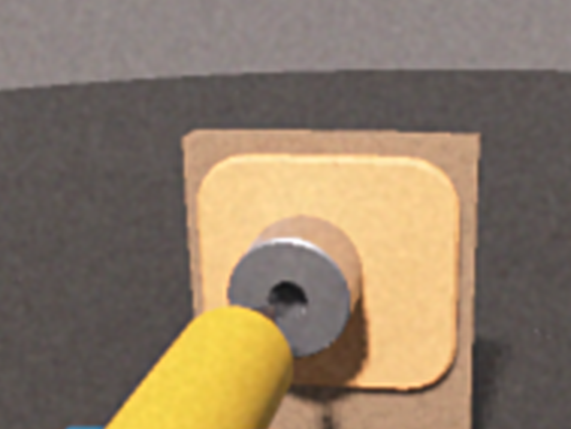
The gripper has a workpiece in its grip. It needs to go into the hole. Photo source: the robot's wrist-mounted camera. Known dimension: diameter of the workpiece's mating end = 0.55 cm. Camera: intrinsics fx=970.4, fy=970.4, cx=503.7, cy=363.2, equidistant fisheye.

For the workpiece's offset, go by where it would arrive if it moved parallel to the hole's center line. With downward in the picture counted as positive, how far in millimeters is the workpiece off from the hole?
-3.1 mm
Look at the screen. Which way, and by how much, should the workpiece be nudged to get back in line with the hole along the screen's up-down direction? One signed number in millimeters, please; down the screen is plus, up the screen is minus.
+3.1 mm
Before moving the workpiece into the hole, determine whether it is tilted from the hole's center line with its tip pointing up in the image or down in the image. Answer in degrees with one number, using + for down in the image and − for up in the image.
1
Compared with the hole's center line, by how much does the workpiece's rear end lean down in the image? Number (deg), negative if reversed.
-1
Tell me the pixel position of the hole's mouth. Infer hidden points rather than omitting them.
[287, 300]
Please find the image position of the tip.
[271, 307]
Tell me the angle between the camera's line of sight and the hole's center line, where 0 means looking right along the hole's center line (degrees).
24°
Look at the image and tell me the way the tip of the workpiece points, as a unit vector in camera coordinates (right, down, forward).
[0.01, -0.40, 0.92]
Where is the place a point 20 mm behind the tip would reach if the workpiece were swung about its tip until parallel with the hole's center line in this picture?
[233, 368]
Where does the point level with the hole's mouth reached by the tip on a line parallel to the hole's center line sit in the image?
[288, 280]
